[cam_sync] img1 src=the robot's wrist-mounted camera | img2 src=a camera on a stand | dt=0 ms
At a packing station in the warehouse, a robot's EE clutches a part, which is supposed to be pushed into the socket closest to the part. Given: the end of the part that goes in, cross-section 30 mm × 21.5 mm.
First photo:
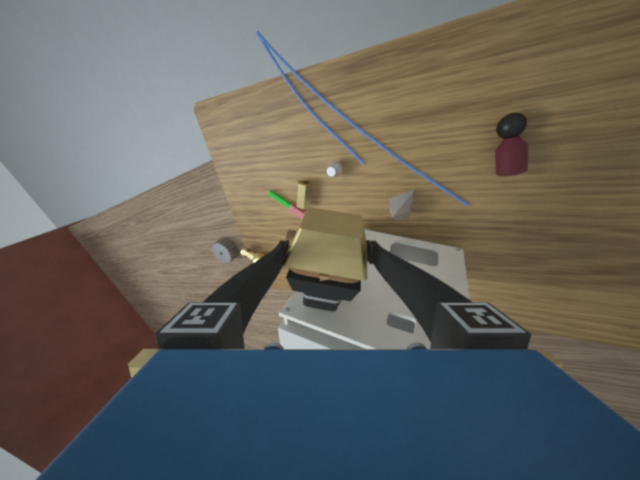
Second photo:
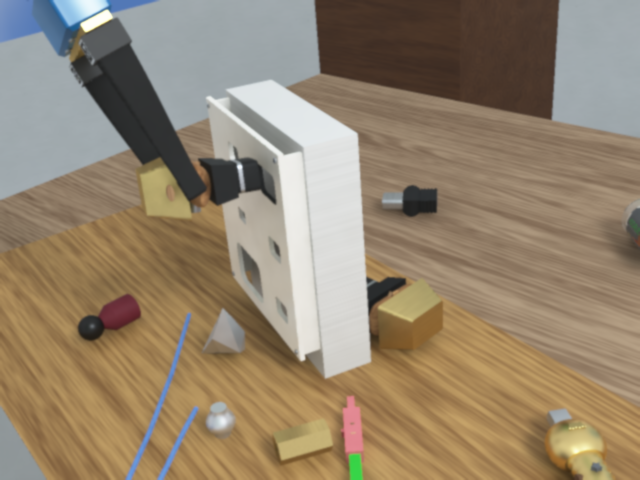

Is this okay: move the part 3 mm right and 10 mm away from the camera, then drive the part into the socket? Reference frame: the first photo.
Not yet. Tilt the part's rear end 6 degrees left and 5 degrees away from the camera, pivoting on its tip. Twist it 15 degrees clockwise, as seen from its rear end. Then make that move, and guide it straight in.
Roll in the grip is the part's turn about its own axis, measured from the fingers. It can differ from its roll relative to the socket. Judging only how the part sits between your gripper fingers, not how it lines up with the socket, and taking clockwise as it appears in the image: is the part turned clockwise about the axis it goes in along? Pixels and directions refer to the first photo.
Yes
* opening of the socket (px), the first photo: (324, 297)
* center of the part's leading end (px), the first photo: (321, 299)
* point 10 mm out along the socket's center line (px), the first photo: (324, 289)
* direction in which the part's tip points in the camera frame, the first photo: [-0.09, 0.79, 0.60]
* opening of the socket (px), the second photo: (266, 184)
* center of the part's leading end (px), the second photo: (255, 173)
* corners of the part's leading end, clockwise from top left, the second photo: (248, 157), (257, 160), (261, 189), (252, 184)
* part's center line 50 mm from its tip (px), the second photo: (185, 184)
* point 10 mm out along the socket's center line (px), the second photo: (253, 187)
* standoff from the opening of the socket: 7 mm
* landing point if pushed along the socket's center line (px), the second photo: (264, 170)
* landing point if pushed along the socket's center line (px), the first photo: (321, 305)
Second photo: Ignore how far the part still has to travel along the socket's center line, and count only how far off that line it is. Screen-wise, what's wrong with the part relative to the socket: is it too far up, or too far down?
It's too far up on the screen.
